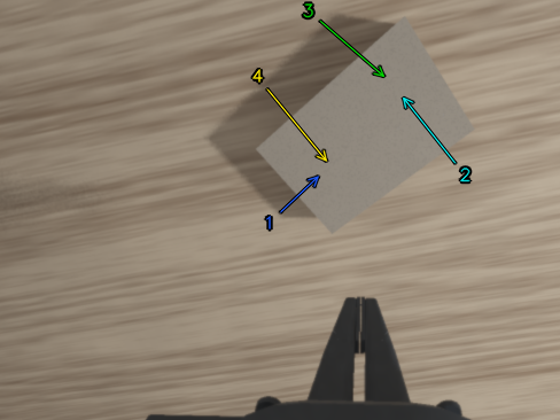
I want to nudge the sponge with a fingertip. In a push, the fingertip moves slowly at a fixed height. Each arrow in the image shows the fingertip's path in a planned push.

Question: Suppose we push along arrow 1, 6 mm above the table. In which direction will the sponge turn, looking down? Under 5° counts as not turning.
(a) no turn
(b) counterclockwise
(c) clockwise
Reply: a
